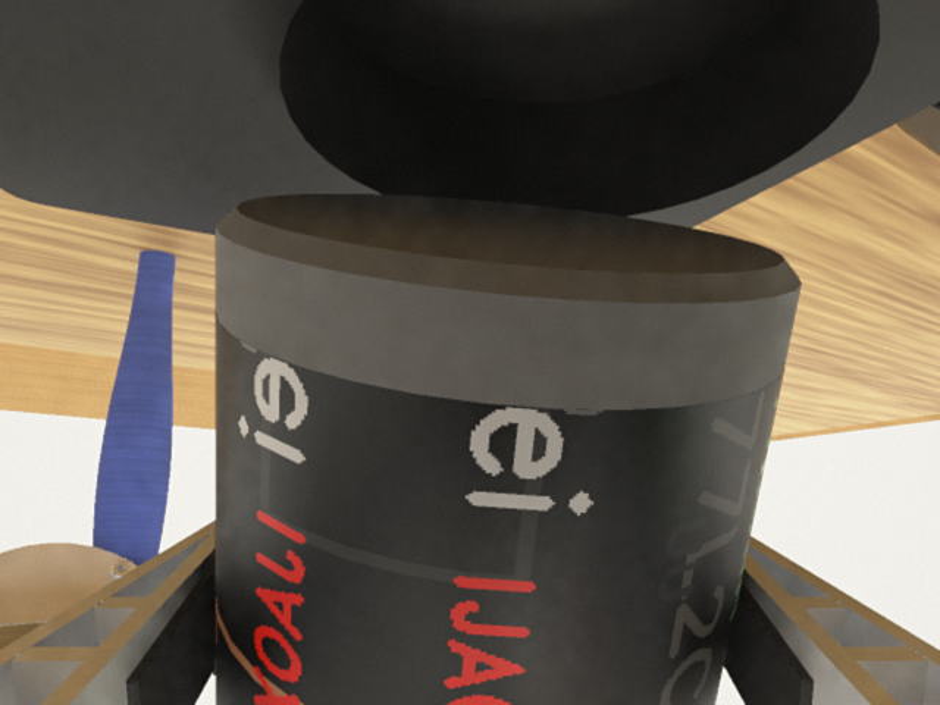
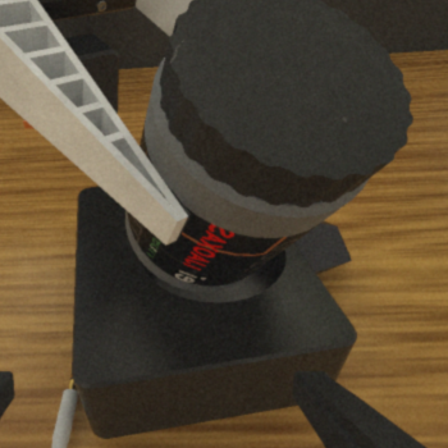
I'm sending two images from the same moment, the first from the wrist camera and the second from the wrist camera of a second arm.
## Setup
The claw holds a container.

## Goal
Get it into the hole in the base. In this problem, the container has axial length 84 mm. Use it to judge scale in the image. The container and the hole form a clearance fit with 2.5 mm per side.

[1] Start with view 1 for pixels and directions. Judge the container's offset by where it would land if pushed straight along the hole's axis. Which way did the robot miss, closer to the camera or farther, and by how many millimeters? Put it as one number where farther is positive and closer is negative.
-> -3 mm
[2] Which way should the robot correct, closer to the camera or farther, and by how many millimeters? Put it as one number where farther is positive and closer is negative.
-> +3 mm
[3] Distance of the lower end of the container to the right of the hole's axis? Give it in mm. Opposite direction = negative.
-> -7
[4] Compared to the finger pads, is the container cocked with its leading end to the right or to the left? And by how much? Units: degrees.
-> right, 5 degrees
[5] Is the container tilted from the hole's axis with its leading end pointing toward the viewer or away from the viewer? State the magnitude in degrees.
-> toward, 30 degrees
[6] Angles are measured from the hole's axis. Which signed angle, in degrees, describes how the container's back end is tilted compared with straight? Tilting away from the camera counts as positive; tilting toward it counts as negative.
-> +30°
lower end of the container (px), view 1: (508, 223)
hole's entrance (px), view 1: (566, 109)
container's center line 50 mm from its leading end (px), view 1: (469, 607)
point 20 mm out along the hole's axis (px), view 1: (571, 263)
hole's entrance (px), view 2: (210, 247)
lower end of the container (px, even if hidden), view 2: (196, 223)
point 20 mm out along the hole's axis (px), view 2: (212, 213)
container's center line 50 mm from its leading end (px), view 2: (239, 155)
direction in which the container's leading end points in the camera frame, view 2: [-0.17, 0.38, 0.91]
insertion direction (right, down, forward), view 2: [0.06, 0.77, 0.63]
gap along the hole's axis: 16 mm
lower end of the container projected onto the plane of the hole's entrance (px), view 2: (195, 251)
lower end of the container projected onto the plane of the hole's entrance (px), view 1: (506, 97)
